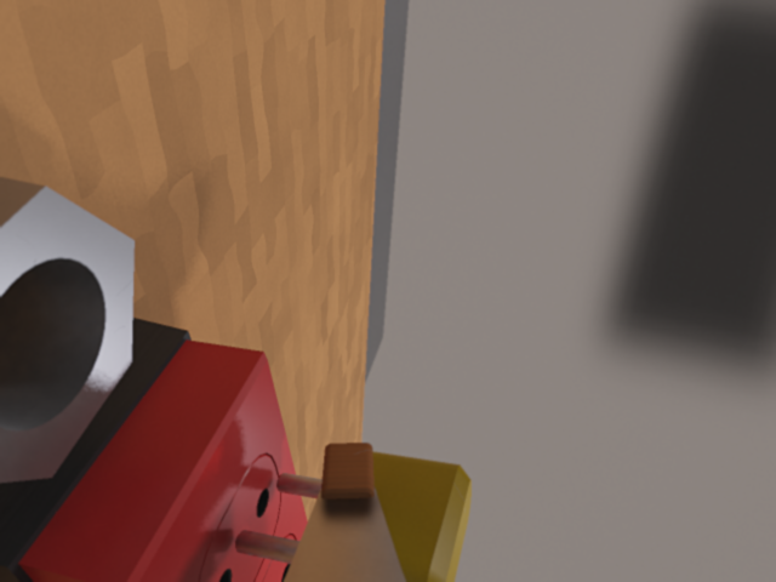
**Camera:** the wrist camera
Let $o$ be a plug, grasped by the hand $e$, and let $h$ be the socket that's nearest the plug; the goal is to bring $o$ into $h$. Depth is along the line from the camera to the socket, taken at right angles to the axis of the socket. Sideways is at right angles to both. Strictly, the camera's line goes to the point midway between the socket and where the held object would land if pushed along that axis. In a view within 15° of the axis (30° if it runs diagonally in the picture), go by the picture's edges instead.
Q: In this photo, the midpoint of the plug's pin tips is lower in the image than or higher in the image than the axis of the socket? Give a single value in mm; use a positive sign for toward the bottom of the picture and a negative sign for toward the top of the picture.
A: -7.0

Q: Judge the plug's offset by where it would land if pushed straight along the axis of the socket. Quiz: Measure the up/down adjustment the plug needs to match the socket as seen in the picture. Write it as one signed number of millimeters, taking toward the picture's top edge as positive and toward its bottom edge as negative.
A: -7.0 mm

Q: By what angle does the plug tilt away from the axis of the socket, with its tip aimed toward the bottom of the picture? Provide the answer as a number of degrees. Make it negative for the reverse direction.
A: 1

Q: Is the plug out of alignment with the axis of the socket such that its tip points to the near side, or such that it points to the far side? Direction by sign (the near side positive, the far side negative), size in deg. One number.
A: -3

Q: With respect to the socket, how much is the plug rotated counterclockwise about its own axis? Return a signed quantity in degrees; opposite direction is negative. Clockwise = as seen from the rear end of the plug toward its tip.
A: -18

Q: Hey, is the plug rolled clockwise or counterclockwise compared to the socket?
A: clockwise
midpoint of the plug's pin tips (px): (260, 509)
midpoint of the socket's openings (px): (244, 542)
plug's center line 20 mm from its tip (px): (347, 525)
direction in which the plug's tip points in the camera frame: [-0.96, -0.08, 0.26]
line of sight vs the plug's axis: 66°
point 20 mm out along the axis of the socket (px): (333, 562)
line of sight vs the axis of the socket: 68°
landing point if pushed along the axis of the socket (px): (254, 508)
